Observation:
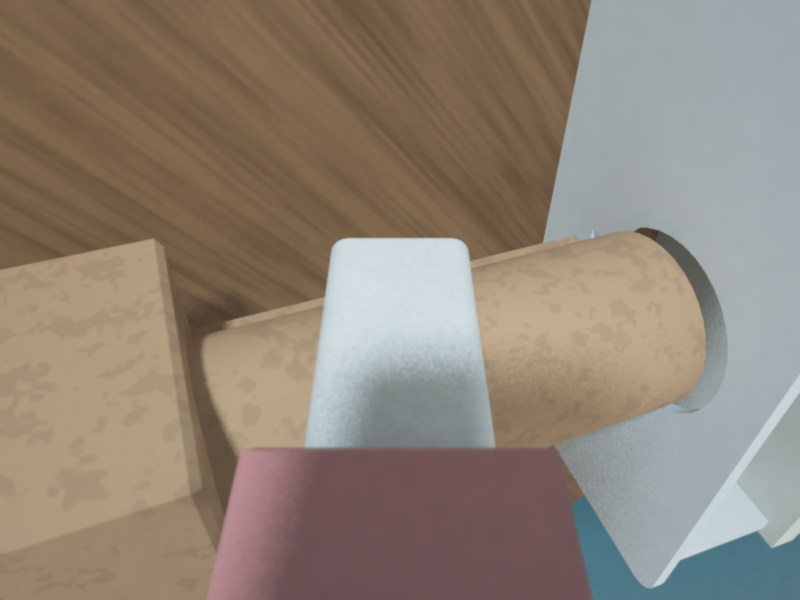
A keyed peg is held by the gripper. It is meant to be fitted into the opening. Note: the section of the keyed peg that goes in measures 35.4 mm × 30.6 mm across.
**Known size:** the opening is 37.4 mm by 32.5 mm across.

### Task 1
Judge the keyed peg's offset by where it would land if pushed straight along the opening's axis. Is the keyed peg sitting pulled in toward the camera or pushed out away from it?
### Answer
Pushed out away from the camera, 0.8 mm.
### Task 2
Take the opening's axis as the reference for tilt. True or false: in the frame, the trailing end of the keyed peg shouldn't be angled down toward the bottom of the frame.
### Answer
True
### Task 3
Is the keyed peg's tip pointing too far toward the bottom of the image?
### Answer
No
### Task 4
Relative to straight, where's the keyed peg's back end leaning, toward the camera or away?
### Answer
It's leaning toward the camera.
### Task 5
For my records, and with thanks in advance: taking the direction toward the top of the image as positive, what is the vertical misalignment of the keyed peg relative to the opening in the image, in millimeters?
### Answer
+1.2 mm
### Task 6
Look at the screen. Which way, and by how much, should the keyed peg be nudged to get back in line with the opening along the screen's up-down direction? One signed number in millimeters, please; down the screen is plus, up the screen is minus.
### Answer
+1.2 mm
